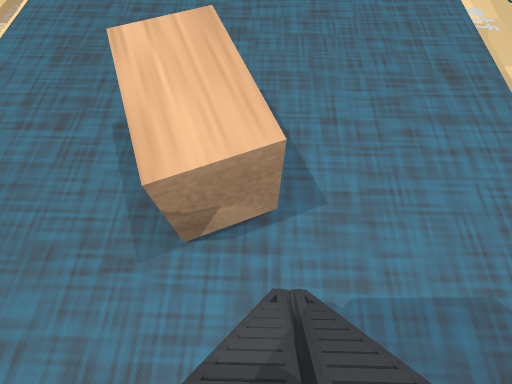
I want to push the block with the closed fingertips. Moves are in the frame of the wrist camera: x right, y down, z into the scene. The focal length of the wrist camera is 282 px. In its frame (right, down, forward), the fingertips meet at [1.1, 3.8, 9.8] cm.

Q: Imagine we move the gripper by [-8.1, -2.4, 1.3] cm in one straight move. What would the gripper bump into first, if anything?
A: Nothing

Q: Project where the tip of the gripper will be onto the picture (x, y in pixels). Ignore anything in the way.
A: [80, 228]

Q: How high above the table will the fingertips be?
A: 3.7 cm
